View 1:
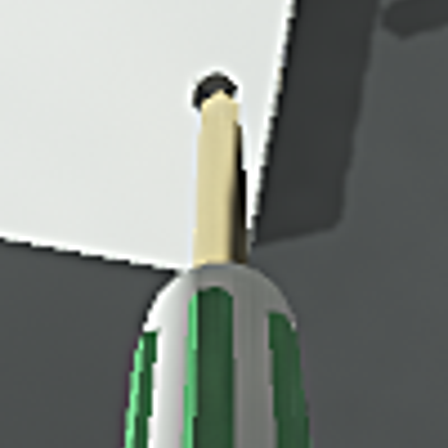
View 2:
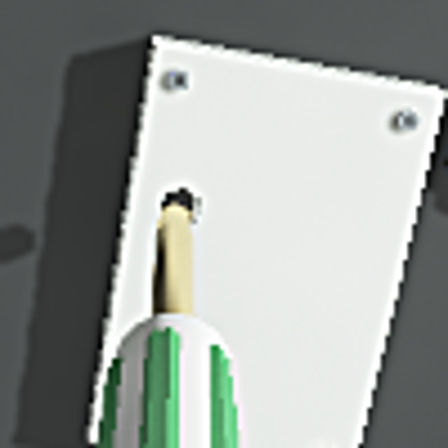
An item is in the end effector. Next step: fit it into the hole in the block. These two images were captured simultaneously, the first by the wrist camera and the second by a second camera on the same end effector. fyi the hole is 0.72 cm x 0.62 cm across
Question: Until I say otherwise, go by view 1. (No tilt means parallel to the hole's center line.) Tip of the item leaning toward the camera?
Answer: No
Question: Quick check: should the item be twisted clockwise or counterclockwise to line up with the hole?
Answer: clockwise
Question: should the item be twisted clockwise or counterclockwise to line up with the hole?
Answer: clockwise
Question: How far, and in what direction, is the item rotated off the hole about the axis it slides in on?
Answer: 10.4 degrees counterclockwise
